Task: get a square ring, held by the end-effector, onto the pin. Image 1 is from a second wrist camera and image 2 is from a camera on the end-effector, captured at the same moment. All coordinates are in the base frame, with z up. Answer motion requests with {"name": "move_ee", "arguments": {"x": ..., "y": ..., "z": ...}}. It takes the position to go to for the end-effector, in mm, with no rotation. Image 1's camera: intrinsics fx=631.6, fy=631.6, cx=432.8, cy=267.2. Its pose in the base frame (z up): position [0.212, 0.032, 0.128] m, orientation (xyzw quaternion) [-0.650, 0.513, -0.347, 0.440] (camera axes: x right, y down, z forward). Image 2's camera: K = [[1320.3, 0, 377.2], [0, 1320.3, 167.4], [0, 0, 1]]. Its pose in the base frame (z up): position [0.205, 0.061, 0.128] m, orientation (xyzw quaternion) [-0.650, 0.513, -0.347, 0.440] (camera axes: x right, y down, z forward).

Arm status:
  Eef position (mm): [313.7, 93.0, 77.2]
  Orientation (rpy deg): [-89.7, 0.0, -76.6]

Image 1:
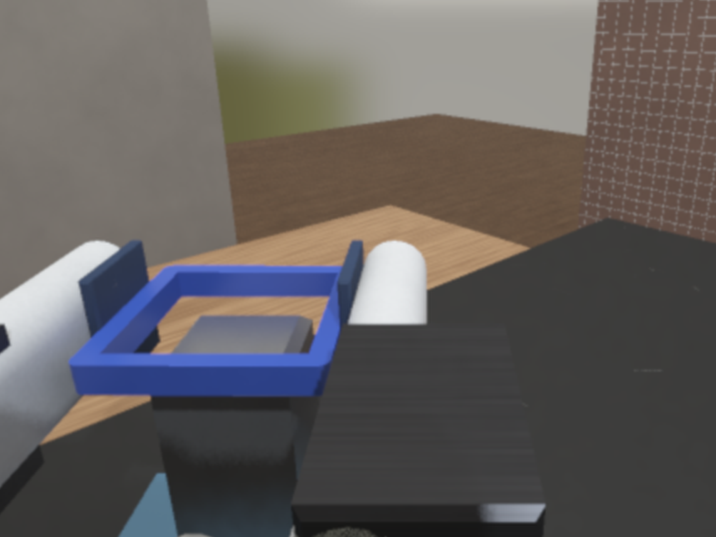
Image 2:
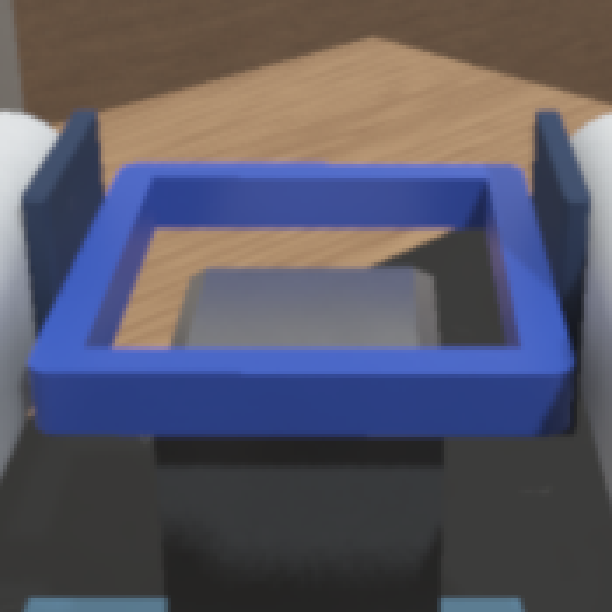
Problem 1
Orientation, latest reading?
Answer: [-89.7, 0.0, -76.6]
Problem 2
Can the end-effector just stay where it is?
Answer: {"name": "move_ee", "arguments": {"x": 313.7, "y": 93.0, "z": 77.2}}
